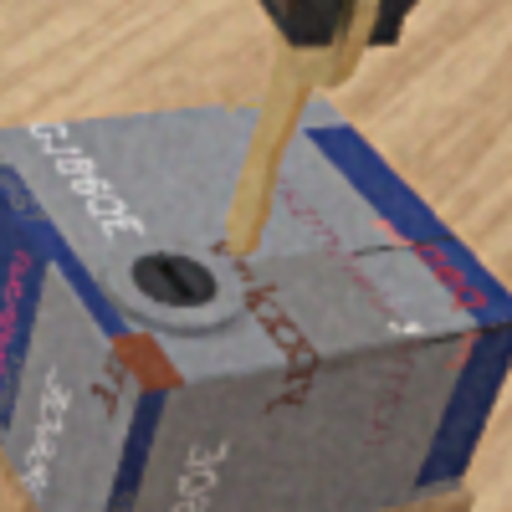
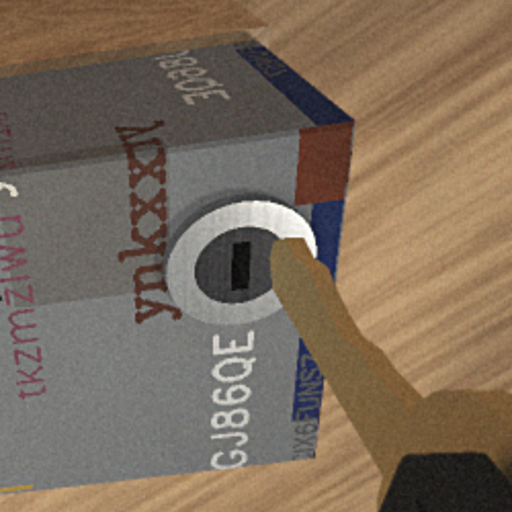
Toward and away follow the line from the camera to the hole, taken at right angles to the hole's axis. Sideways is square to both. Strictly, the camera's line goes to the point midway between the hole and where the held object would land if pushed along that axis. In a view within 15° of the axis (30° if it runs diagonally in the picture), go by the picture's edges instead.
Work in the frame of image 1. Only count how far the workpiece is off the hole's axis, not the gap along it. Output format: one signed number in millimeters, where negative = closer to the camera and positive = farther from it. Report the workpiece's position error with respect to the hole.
-9.8
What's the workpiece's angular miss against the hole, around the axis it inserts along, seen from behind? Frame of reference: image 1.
8.5 degrees clockwise
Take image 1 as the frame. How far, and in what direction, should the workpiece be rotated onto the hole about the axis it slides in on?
8.5 degrees counterclockwise
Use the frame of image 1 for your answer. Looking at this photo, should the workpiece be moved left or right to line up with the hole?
It should be moved left.
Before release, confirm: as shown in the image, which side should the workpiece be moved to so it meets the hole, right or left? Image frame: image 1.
Left
